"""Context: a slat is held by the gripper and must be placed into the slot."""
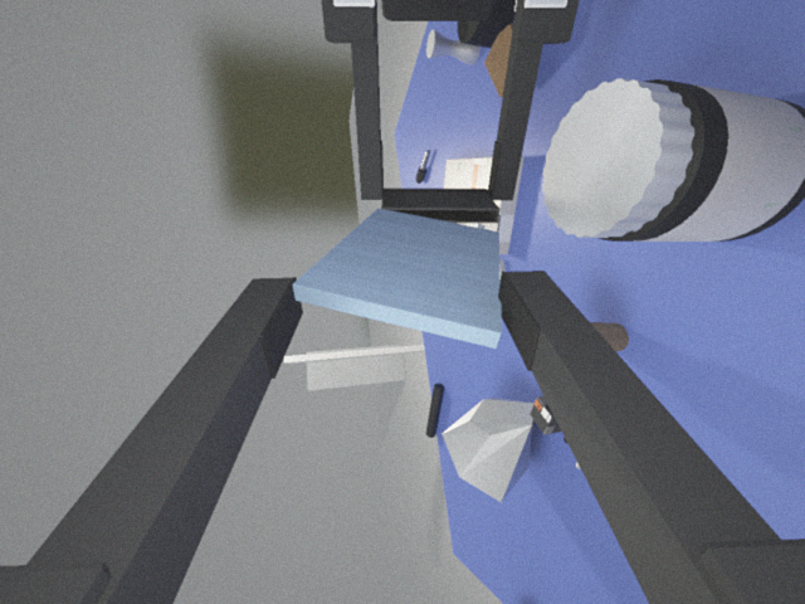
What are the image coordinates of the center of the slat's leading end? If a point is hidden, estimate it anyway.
[436, 224]
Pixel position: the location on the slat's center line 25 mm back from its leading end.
[427, 242]
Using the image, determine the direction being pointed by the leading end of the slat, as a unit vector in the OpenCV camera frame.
[0.23, -0.49, 0.84]
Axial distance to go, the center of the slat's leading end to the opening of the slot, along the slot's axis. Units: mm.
17 mm
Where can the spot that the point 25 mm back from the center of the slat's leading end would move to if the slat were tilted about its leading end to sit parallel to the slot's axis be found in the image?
[441, 244]
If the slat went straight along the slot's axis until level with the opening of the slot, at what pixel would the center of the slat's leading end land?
[433, 214]
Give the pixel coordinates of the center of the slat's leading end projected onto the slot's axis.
[443, 226]
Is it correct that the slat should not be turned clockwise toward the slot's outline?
Yes
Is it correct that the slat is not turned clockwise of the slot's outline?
No
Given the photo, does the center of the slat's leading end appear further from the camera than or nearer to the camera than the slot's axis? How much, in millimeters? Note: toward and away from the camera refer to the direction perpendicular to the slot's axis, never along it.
2 mm nearer
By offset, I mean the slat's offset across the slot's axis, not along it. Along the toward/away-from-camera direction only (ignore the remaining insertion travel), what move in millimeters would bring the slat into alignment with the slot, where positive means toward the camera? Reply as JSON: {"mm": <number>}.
{"mm": -2}
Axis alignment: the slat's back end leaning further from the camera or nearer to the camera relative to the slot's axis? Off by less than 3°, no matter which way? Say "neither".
nearer
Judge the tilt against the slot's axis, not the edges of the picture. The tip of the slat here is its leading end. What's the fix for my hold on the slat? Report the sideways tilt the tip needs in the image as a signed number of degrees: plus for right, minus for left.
-12°
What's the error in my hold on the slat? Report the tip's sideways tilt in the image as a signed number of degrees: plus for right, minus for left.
12°
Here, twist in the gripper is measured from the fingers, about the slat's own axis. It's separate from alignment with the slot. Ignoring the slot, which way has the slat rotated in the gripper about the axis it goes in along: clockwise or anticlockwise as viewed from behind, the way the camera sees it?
clockwise
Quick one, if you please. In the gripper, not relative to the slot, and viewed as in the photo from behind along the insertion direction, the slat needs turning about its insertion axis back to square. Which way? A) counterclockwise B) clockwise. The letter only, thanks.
A
